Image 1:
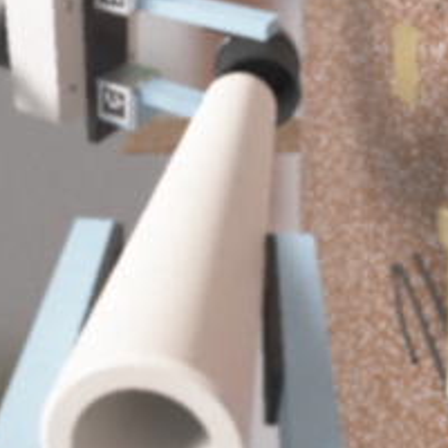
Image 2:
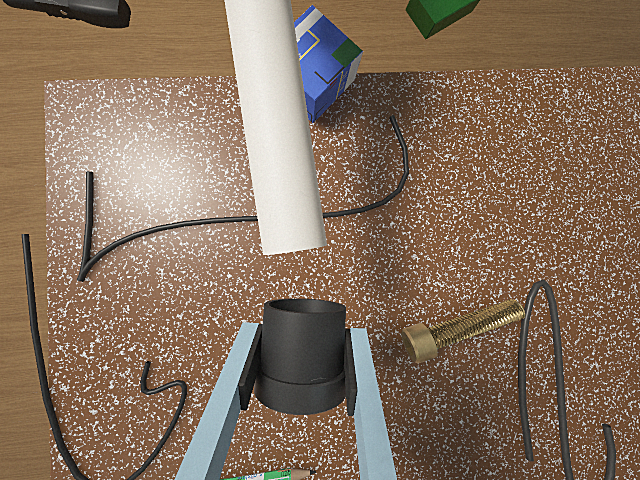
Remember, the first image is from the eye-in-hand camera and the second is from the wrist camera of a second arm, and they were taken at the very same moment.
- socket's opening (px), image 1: [258, 93]
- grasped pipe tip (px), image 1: [239, 108]
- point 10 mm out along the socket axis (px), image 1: [259, 107]
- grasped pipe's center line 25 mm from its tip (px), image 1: [232, 136]
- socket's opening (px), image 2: [305, 304]
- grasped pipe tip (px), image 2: [295, 249]
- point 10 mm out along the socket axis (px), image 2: [306, 276]
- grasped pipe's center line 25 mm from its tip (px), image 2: [284, 176]
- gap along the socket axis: 19 mm
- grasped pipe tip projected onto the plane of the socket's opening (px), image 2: [292, 307]
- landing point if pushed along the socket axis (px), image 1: [240, 81]
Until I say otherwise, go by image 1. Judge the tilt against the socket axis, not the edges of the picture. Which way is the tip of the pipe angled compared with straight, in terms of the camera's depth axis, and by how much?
Away from the camera, 11.7°
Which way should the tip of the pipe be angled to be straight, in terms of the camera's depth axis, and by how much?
Toward the camera, 11.7°
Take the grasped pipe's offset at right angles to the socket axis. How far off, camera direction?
5 mm too close to the camera.
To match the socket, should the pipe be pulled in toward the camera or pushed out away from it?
Pushed out
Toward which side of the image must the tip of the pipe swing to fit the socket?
Left
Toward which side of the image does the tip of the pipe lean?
Right
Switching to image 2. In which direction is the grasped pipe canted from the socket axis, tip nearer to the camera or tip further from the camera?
further
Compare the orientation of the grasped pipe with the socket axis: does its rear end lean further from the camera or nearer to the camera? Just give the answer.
nearer
